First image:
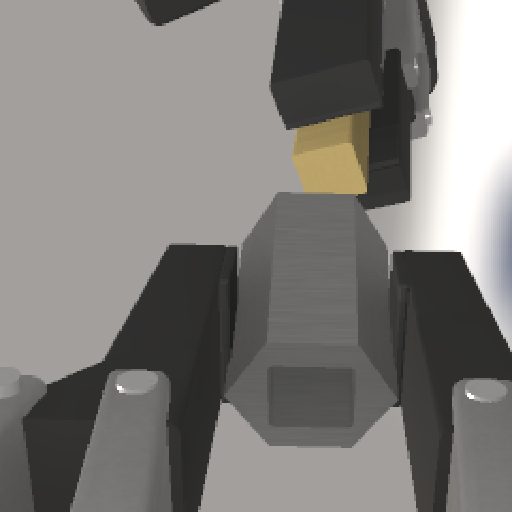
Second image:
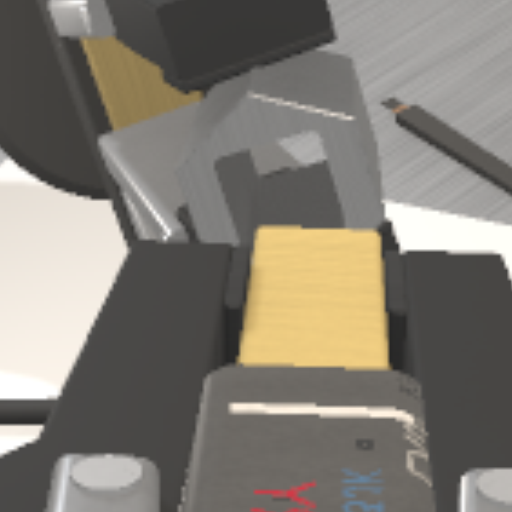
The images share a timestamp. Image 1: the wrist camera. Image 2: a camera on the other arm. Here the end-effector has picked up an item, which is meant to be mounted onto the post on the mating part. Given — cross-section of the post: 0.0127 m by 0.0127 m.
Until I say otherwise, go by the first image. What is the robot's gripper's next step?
Swing the item's back end 3° to the left, pivoting on its leading end. Turn it 19° anticlockwise, as seen from its back end. Shift the item 1.6 mm to the right and 4.4 mm further from the camera. Then guide it straight on.
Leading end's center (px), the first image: [314, 244]
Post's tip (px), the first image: [330, 174]
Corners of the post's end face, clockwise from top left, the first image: [290, 156], [351, 141], [368, 192], [310, 205]
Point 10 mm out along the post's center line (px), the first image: [327, 203]
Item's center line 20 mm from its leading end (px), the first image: [313, 320]
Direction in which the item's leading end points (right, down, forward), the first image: [0.01, -0.68, 0.73]
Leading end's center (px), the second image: [280, 195]
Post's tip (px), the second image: [316, 286]
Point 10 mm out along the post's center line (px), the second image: [317, 251]
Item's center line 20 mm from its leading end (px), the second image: [285, 153]
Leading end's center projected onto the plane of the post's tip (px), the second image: [271, 286]
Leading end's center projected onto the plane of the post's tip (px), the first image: [324, 155]
